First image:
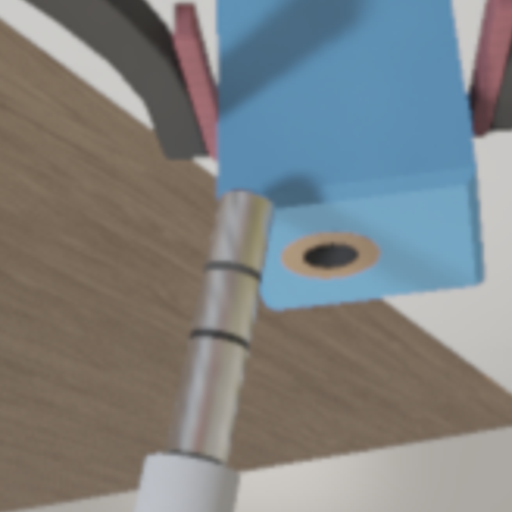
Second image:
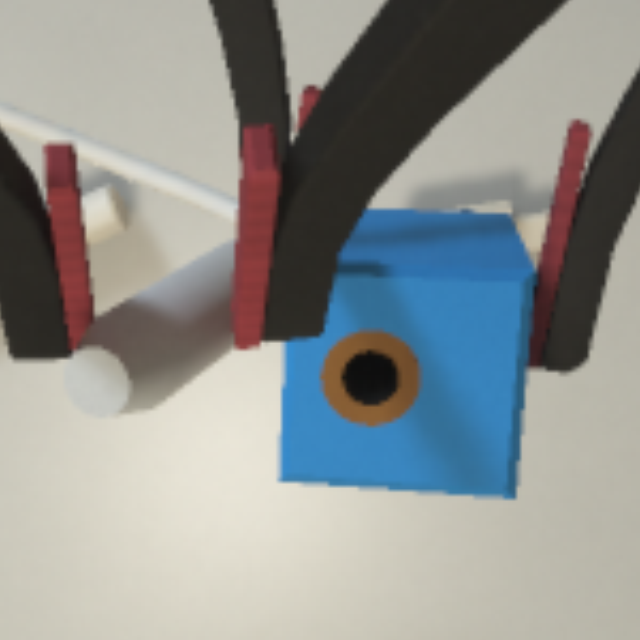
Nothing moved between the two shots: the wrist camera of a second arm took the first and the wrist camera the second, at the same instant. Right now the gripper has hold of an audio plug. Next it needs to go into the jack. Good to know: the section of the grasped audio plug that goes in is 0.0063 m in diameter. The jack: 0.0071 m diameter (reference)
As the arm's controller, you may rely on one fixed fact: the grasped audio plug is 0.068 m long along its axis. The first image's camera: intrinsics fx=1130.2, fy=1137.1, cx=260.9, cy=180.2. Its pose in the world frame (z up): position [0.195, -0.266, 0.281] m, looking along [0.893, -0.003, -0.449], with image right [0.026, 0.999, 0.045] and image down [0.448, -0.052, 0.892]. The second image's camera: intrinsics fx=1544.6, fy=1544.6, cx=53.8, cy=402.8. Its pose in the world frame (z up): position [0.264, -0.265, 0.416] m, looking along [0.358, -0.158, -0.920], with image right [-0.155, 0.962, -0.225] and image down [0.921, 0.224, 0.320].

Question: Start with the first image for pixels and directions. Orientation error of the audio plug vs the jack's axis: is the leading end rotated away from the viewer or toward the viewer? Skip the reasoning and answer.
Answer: toward

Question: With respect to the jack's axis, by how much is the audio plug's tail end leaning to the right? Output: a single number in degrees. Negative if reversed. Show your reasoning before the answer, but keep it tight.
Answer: Leading end at [249, 196]
30 mm back along its center line: [193, 467]
If it were straight, that would be at [255, 462]
The difference has a component of 64.6 px to the left
At about 10.1 px/mm, that's 64.6 / 10.1 = 6.4 mm
Its tail end leans asin(6.4 / 30) = 12° that way, so its leading end points to the right
Answer: -12

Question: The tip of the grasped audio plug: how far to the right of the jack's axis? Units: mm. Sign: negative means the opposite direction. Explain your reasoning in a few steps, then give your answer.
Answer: Leading end at [249, 196], jack at [330, 256]
Gap along the axis ≈ 1.4 mm
Pushed straight in, it lands at [248, 185]
Its miss has a component of 78.0 px to the left
Scale that way ≈ 8.45 px/mm
Offset = 78.0 / 8.45 = 9.2 mm
Answer: -9.2

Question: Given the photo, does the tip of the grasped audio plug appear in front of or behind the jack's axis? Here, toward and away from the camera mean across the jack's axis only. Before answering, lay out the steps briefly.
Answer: The first image: leading end at [249, 196], jack at [330, 256]
The second image: leading end at [326, 228], jack at [370, 378]
Let g be the gap along the axis, d the offset away from the first image's camera, and s the offset to the right in the first image
s ≈ -9.2 mm
In the first image it looks -7.1 mm out along the axis: 0.88 g + 0.47 d + 0.02 s = -7.1
In the second image it looks -17.5 mm out along the axis: 0.22 g + 0.97 d + 0.07 s = -17.5
Solving: g = 1.6 mm, d = -17.7 mm
Answer: in front
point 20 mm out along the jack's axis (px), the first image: [340, 410]
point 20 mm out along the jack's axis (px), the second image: [365, 416]
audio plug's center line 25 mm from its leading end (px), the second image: [259, 273]
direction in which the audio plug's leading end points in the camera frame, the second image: [0.44, -0.29, 0.85]
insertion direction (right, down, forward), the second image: [0.23, -0.23, 0.95]
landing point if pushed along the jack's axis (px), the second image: [326, 227]

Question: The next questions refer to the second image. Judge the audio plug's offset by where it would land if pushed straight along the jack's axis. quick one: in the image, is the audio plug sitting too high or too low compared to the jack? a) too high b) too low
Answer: a
